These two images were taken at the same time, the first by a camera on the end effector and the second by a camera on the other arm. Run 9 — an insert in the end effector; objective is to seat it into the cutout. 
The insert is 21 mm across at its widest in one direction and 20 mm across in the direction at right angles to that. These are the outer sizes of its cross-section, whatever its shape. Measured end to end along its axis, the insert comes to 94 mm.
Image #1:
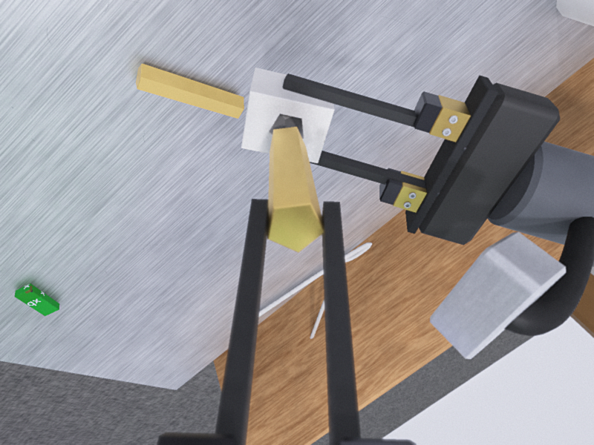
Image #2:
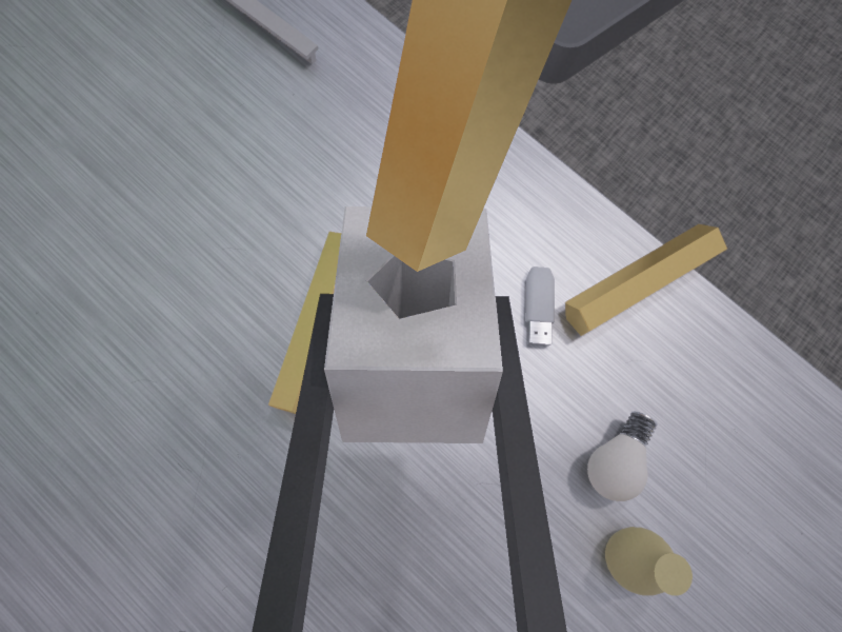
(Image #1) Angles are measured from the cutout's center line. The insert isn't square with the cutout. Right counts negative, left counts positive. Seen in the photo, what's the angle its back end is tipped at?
-2°
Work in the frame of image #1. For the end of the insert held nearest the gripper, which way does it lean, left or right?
right
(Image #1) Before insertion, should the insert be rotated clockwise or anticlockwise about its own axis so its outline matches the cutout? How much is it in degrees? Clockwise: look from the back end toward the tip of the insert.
clockwise, 19°
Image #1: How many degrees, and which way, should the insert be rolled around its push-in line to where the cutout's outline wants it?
19° clockwise.
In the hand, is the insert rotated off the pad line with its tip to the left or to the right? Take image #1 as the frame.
left
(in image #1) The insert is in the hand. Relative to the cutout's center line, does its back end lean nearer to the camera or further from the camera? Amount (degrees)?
nearer, 11°
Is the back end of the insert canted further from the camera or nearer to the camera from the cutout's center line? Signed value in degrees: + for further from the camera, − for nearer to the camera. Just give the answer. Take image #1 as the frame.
-11
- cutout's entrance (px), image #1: (287, 130)
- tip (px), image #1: (287, 143)
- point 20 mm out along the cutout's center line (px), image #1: (286, 147)
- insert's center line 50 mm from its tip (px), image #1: (290, 178)
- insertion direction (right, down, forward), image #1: [0.00, -0.66, 0.75]
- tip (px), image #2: (416, 232)
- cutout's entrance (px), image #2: (415, 281)
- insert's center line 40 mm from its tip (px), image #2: (471, 48)
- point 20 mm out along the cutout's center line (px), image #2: (416, 217)
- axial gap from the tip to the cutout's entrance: 15.8 mm
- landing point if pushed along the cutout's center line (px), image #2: (415, 281)
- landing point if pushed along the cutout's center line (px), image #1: (287, 130)
